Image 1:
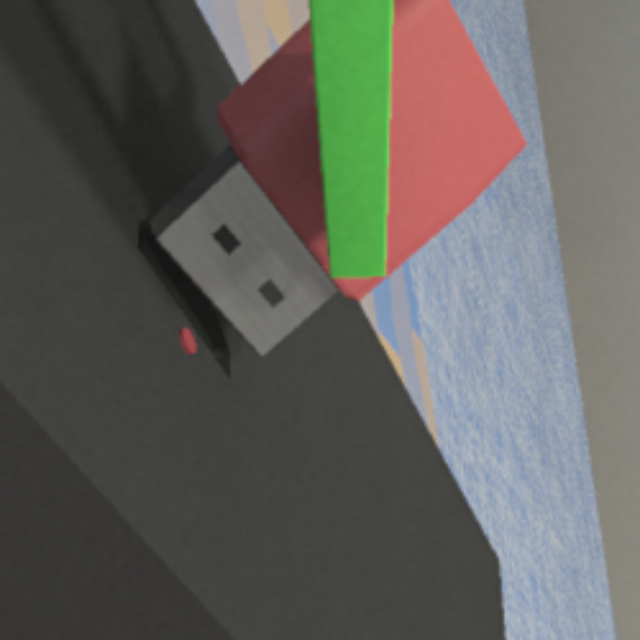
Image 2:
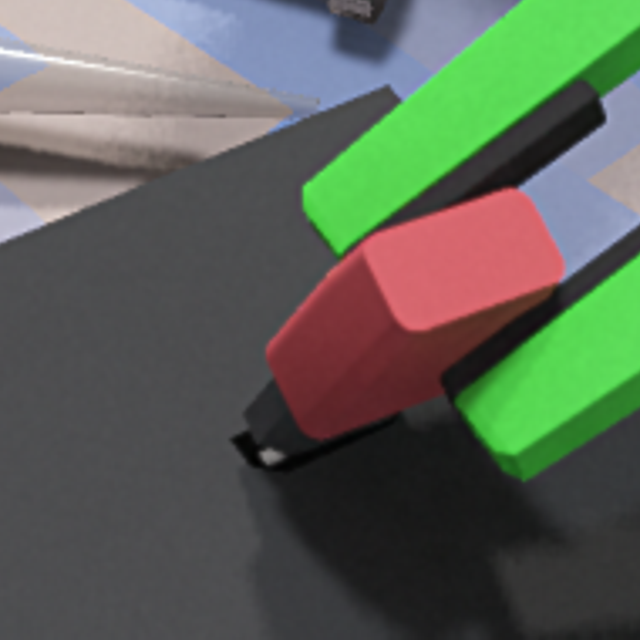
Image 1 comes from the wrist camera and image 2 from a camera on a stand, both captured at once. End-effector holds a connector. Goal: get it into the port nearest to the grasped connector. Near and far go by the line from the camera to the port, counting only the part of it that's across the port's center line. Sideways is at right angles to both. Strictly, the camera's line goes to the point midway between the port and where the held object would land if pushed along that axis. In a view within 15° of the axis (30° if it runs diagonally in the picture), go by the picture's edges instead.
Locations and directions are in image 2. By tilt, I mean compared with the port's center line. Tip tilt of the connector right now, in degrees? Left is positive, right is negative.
+18.6°
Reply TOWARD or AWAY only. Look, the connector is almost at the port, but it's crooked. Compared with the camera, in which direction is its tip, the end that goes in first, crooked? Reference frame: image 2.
AWAY
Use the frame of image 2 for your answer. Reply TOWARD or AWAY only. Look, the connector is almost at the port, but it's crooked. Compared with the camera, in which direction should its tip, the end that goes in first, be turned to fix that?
TOWARD
